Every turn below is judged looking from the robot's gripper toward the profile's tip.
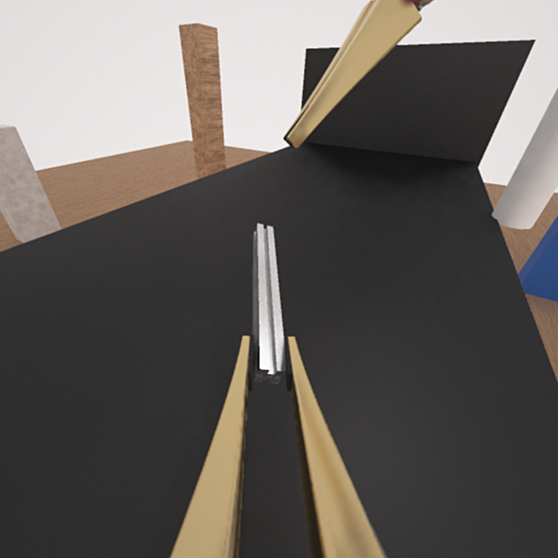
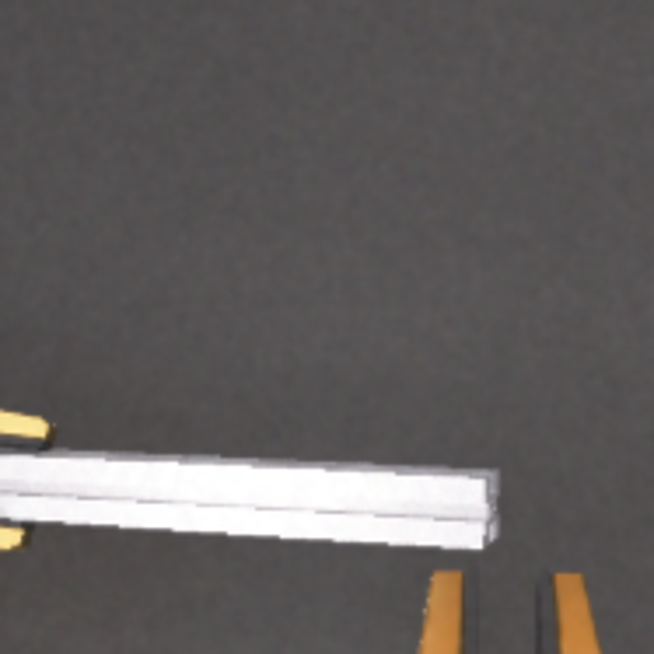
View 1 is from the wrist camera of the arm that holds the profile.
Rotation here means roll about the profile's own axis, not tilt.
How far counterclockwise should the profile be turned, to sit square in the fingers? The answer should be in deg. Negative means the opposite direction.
16

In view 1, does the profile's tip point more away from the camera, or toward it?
away
